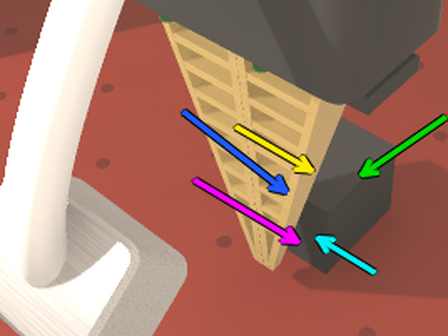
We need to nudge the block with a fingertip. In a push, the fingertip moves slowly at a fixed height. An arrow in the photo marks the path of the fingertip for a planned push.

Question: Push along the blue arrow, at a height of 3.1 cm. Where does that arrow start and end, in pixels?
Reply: From (184, 112) to (285, 190)

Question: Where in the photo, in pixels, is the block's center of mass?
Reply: (329, 192)

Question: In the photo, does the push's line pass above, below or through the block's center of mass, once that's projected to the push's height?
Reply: Below it

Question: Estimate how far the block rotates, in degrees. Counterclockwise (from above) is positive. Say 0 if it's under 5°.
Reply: 26
